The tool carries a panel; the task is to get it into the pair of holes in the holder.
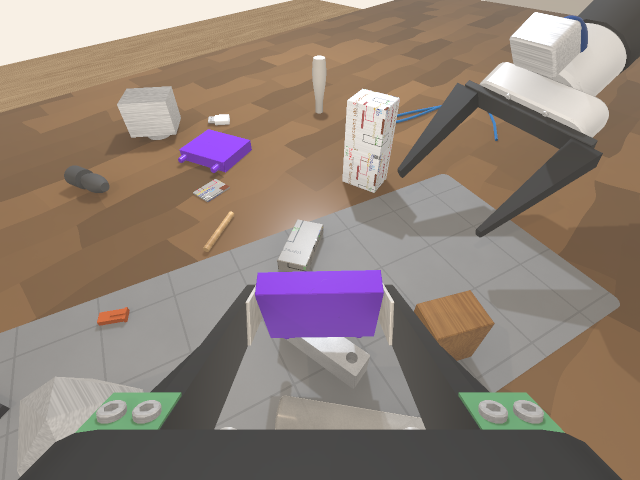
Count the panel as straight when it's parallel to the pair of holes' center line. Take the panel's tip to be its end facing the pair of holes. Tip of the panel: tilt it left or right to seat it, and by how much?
Left by 2°
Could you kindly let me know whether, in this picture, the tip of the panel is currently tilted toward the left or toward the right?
The tip is tilted toward the right.
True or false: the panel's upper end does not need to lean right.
false
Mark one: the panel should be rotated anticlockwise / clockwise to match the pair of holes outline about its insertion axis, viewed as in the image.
clockwise
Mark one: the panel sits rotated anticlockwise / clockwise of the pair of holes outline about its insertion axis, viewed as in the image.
anticlockwise
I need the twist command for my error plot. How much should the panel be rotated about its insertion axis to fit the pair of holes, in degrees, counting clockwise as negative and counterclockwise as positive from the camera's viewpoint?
-37°
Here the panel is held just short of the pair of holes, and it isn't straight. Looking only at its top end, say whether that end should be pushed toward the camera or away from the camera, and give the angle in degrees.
Away from the camera, 6°
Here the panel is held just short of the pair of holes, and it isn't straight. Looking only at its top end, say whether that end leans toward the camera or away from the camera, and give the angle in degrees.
Toward the camera, 6°
